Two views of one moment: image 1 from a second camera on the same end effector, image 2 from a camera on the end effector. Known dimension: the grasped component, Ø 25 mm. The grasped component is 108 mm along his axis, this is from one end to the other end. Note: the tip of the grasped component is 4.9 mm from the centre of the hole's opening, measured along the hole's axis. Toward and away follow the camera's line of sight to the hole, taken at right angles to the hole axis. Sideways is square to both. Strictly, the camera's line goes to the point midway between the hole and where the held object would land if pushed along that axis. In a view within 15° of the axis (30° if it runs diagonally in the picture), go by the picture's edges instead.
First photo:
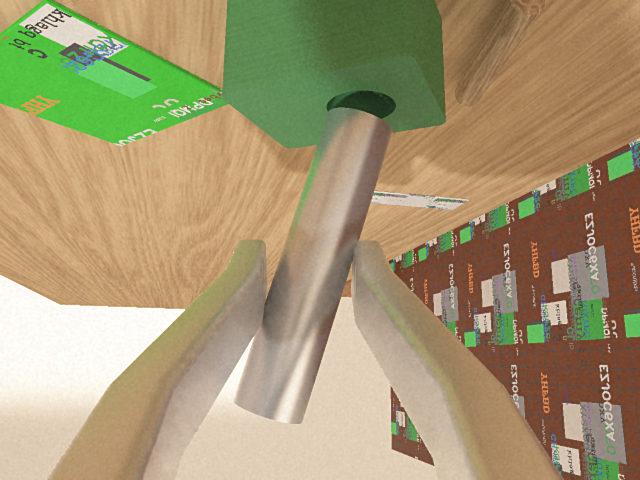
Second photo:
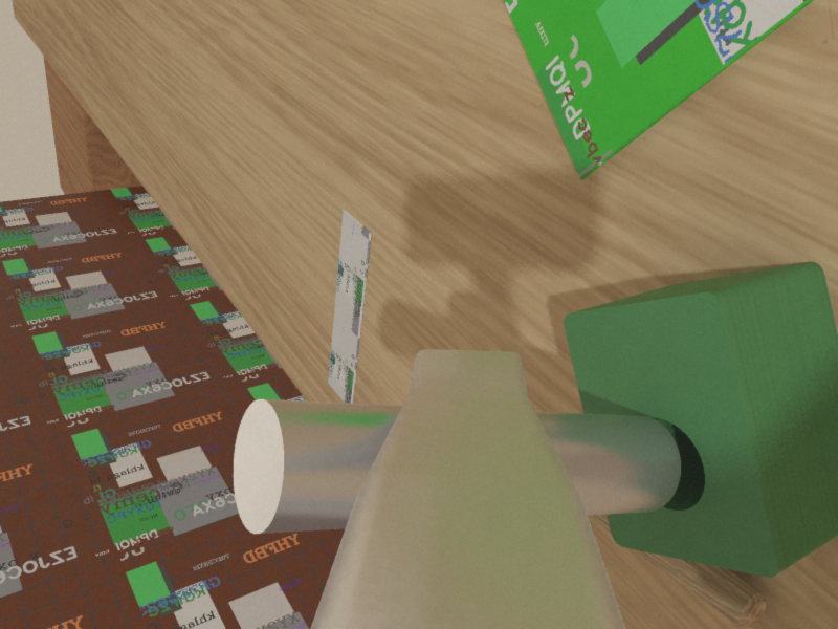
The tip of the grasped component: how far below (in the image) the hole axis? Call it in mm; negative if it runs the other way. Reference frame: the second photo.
-2.5
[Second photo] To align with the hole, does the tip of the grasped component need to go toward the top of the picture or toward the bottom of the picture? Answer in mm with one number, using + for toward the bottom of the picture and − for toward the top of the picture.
2.5
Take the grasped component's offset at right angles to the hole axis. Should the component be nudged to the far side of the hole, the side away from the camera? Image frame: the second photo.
No
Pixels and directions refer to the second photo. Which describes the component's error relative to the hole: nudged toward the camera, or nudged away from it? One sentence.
It's nudged away from the camera.
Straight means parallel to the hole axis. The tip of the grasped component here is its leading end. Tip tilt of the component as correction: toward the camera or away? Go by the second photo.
As correction, the tip should be tilted 9° toward the camera.
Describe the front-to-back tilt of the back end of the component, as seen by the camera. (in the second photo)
Leaning toward the camera
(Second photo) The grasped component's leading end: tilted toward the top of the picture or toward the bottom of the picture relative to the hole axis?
Down
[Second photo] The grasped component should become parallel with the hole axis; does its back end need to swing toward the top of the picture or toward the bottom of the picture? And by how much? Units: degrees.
15° down
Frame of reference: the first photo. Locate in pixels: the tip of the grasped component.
(359, 123)
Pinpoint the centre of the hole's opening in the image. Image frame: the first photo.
(361, 107)
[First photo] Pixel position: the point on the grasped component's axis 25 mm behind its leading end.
(339, 186)
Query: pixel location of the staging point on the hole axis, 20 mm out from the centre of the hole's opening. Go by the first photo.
(361, 158)
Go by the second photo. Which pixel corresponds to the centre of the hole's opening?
(664, 464)
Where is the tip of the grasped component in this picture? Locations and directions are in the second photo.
(641, 463)
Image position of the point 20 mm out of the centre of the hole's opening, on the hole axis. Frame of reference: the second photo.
(611, 488)
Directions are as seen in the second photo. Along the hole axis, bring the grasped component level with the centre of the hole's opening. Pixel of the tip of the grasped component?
(654, 457)
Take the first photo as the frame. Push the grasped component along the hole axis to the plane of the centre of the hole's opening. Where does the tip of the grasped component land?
(359, 111)
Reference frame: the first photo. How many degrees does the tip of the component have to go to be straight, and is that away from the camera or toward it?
3°, away from the camera
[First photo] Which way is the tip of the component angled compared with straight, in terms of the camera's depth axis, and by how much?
Toward the camera, 3°
